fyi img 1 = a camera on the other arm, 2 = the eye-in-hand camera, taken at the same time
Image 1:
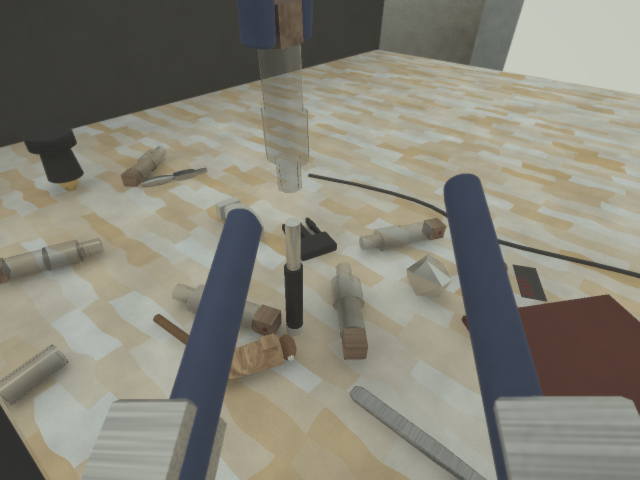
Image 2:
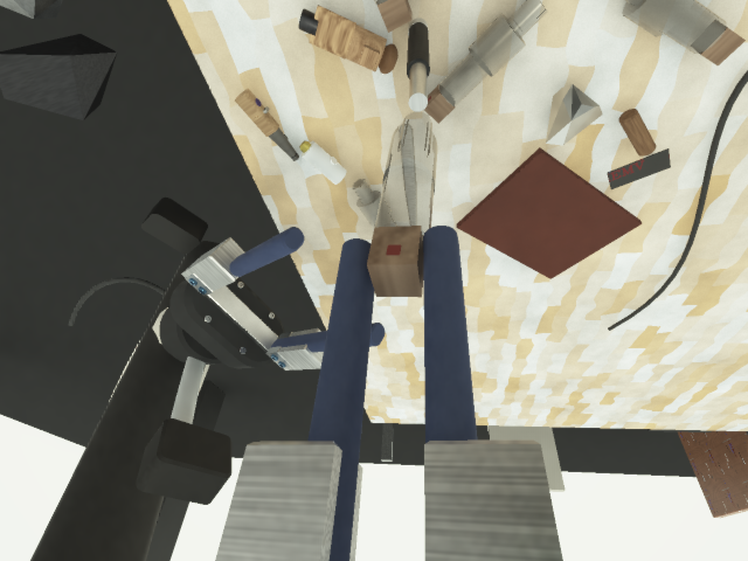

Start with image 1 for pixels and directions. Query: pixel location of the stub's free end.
(292, 222)
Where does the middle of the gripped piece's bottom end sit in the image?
(290, 186)
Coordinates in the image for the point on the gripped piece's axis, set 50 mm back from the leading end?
(282, 93)
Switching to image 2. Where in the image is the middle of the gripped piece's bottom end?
(417, 125)
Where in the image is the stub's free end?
(418, 102)
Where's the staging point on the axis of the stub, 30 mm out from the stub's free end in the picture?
(418, 136)
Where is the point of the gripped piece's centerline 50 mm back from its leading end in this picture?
(406, 201)
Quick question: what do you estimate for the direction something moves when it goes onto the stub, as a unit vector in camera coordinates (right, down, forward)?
[0.08, -0.78, 0.63]
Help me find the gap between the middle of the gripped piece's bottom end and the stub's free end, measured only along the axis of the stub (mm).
23 mm
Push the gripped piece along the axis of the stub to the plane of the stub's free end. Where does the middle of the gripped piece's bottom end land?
(417, 100)
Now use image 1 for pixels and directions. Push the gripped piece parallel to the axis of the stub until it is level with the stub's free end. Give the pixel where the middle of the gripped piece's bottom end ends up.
(290, 221)
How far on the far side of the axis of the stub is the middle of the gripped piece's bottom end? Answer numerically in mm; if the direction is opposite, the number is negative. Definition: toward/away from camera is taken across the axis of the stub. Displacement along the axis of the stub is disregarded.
1
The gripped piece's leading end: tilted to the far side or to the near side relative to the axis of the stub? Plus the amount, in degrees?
far side, 3 degrees
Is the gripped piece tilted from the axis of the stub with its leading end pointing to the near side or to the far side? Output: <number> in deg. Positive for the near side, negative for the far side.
-3
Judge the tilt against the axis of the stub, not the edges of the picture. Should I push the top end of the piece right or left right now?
Right
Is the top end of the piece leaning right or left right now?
Left
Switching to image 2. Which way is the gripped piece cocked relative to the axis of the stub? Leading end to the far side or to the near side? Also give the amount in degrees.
near side, 1 degree
